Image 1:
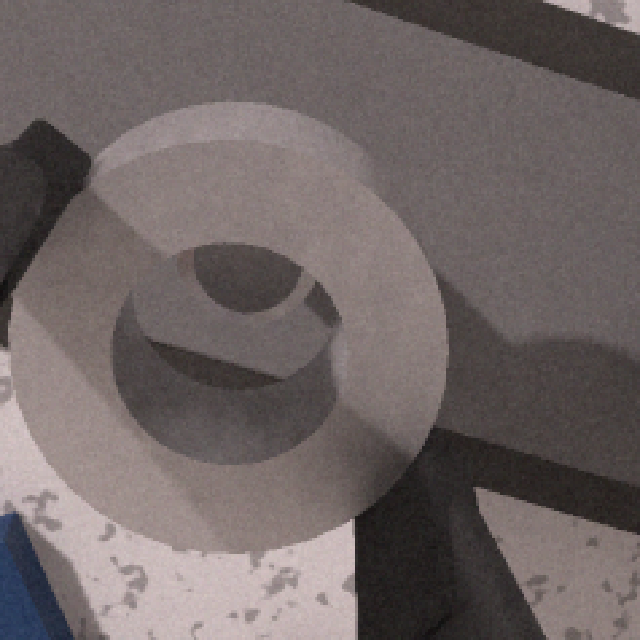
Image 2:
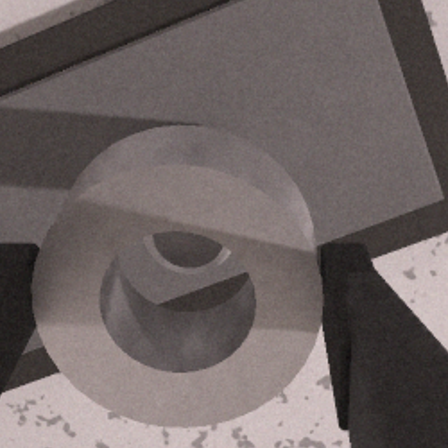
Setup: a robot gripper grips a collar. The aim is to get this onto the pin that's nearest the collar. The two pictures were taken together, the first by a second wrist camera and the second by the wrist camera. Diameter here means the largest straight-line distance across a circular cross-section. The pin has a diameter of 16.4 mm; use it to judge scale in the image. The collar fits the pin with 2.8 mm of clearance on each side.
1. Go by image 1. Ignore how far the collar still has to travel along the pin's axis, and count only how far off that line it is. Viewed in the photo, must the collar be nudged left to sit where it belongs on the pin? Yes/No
No
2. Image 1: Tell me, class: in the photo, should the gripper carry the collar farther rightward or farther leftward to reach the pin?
It should carry it farther rightward.
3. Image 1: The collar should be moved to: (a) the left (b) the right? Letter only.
b
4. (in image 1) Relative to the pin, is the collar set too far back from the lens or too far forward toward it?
Too far back from the lens, 0.8 mm.
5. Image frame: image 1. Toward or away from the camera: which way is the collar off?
Away from the camera
